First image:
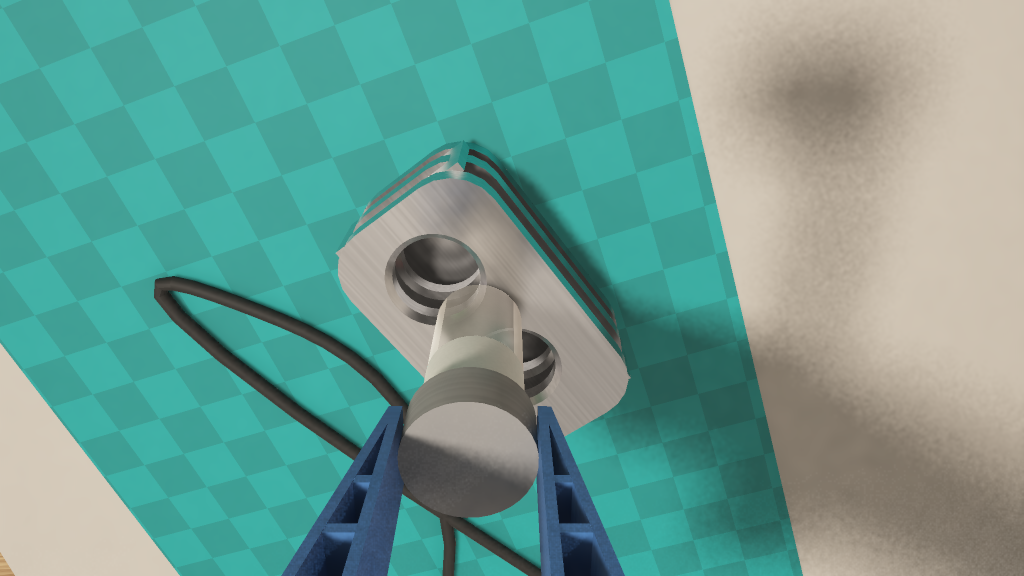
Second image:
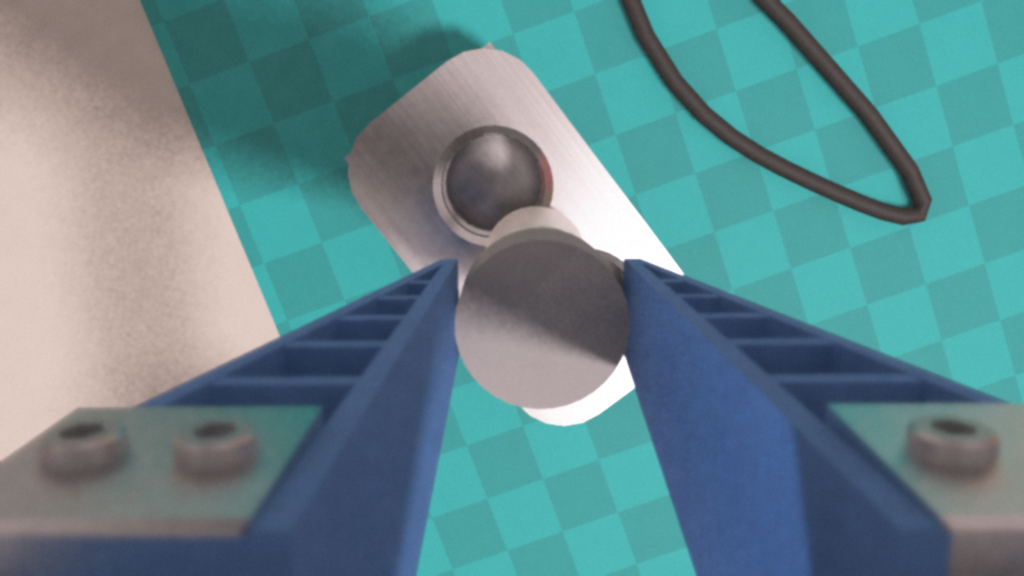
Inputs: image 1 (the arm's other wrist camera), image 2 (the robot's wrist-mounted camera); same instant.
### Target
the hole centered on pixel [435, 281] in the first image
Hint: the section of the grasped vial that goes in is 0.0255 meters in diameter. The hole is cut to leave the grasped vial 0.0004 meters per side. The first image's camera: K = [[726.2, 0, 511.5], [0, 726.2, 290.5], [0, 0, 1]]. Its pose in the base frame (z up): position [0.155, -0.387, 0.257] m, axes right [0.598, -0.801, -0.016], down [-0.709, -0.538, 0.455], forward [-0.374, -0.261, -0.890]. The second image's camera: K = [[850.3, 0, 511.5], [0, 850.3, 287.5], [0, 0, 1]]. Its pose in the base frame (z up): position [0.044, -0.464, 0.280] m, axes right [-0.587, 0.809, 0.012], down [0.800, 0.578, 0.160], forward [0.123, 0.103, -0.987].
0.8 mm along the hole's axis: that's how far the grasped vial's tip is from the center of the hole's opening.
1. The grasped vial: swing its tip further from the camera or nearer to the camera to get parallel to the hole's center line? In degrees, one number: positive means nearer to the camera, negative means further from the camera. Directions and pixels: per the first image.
3
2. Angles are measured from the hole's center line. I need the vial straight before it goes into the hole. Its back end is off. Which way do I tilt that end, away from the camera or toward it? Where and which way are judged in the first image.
Away from the camera.
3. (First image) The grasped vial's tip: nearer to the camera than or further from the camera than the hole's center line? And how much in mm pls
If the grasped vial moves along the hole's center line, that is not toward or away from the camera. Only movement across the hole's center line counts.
further, 10.6 mm
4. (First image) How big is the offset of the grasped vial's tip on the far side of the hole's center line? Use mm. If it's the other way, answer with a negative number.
10.6
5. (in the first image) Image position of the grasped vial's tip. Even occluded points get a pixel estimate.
(479, 322)
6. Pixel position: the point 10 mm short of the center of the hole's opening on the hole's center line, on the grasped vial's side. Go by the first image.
(431, 296)
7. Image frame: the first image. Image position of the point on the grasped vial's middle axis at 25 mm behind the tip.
(476, 362)
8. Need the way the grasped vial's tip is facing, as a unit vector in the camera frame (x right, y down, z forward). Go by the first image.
[-0.01, -0.40, 0.91]
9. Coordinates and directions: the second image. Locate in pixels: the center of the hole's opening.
(585, 306)
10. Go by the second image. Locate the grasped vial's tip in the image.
(535, 256)
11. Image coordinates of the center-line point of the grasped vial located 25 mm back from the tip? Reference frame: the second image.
(537, 276)
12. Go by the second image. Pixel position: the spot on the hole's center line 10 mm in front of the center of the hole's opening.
(589, 313)
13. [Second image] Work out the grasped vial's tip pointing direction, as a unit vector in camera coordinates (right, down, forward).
[0.01, -0.22, 0.98]
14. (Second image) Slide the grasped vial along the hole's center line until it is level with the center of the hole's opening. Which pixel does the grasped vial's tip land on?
(535, 255)
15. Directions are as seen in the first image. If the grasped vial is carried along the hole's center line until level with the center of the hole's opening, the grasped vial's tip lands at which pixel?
(479, 320)
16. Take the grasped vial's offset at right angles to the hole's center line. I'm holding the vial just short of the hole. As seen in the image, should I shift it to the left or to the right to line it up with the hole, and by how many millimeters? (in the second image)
To the right, 12.9 mm
